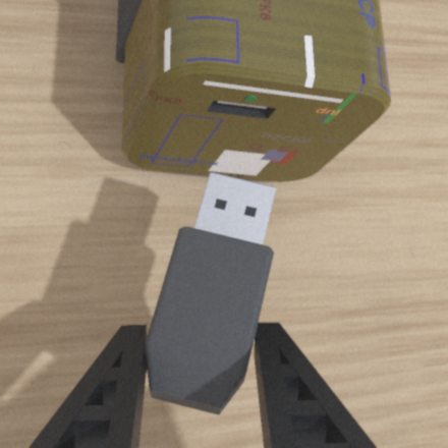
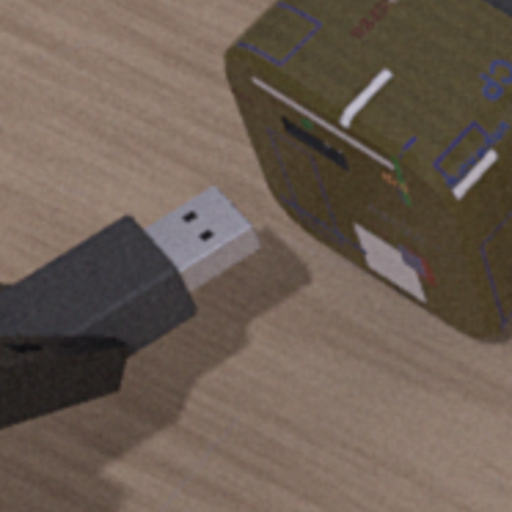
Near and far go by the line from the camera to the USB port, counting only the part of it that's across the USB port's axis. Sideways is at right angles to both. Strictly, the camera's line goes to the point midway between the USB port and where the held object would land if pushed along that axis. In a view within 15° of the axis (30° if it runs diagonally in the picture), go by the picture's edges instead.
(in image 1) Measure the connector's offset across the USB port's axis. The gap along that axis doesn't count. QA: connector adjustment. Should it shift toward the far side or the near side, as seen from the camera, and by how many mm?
Far side, 1 mm

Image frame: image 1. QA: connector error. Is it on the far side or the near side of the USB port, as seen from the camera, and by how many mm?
Near side, 1 mm

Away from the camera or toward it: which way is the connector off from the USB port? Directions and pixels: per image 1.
toward

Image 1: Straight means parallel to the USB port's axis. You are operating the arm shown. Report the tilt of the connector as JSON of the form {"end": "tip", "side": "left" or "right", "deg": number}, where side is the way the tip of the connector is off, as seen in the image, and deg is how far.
{"end": "tip", "side": "right", "deg": 15}

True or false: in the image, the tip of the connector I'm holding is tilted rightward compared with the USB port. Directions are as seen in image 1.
True

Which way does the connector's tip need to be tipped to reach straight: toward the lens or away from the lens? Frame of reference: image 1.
Toward the lens, by 6°.

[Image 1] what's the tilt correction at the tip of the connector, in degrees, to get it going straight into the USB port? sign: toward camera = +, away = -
+6°

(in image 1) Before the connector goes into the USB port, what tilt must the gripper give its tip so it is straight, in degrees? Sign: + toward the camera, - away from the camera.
+6°

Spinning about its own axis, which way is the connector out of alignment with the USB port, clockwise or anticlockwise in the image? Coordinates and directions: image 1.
It's out anticlockwise.

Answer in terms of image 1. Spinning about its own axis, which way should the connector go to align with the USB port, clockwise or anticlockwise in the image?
It should go clockwise.

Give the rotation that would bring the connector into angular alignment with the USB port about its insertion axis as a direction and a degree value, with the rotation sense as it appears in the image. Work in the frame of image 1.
clockwise 16 deg
